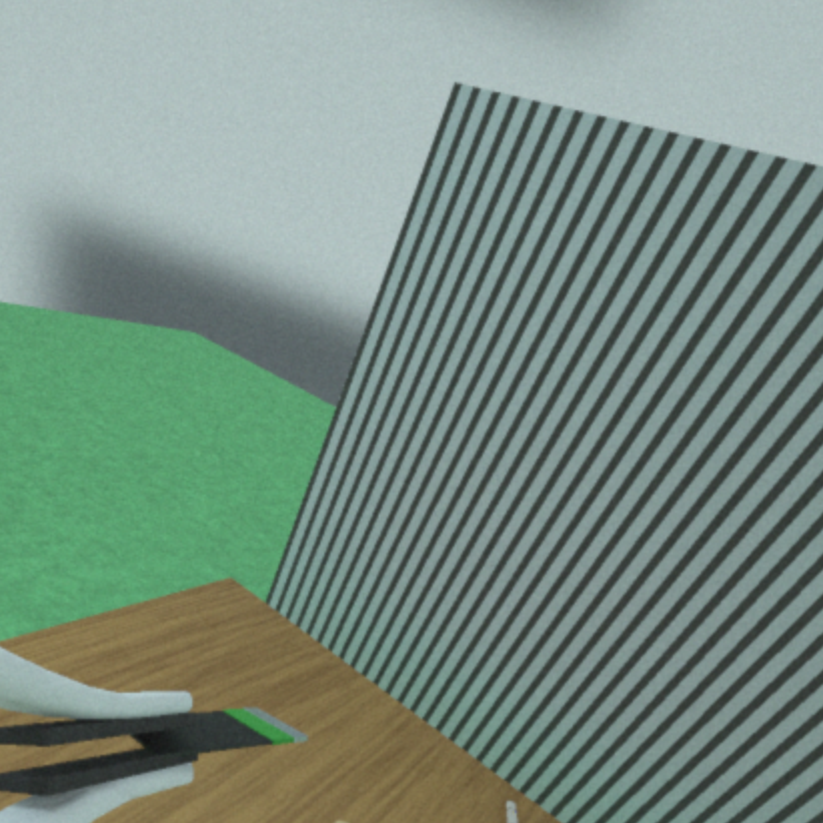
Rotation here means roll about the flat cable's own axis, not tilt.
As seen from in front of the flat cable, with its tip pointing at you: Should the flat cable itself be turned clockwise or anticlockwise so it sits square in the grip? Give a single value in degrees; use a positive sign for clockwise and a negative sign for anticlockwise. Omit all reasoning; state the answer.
+19

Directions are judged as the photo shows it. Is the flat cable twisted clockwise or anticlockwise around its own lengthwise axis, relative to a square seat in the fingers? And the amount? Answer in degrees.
Clockwise, 19°
